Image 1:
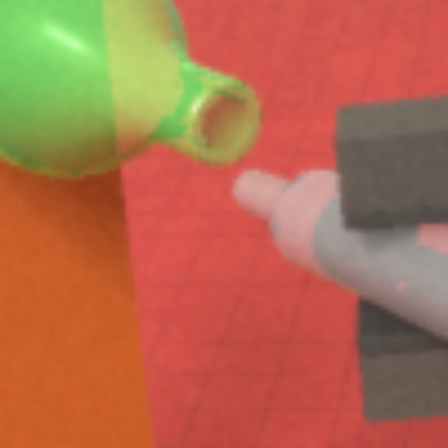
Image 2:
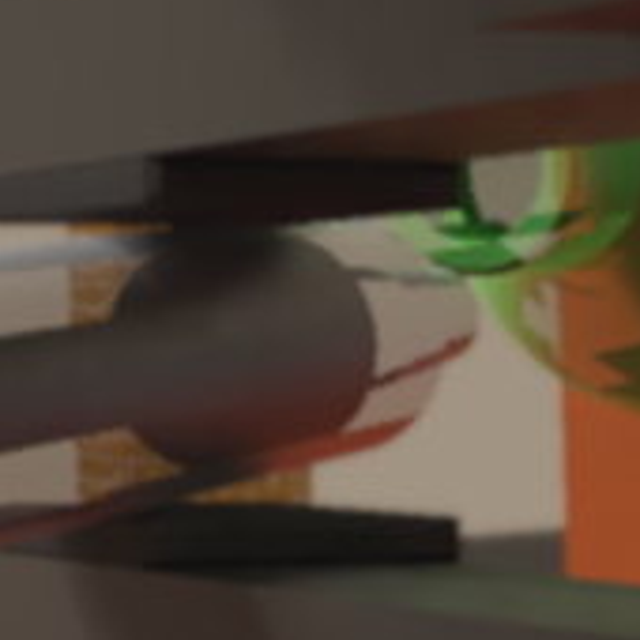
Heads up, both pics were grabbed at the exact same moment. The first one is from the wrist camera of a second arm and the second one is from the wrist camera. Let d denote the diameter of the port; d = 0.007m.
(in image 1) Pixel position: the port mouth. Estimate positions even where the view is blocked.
(227, 124)
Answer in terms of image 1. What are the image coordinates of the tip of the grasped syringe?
(249, 188)
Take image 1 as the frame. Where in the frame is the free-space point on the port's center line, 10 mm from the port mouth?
(277, 145)
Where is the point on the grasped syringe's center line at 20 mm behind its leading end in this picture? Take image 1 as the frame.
(357, 237)
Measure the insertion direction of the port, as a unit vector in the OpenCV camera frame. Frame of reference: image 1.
[-0.58, -0.26, 0.77]
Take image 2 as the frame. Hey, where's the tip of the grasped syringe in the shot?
(435, 315)
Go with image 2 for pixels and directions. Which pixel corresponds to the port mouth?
(472, 170)
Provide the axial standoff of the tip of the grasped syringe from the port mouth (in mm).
4
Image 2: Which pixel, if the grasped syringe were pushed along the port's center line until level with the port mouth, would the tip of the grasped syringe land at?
(468, 309)
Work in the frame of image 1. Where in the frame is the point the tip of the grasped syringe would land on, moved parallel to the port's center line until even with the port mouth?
(228, 179)
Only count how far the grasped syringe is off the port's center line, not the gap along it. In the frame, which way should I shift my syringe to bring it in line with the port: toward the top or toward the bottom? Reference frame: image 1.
top
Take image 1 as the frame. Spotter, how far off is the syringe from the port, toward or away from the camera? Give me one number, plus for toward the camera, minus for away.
-3 mm
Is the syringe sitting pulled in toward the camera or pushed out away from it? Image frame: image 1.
Pushed out away from the camera, 3 mm.
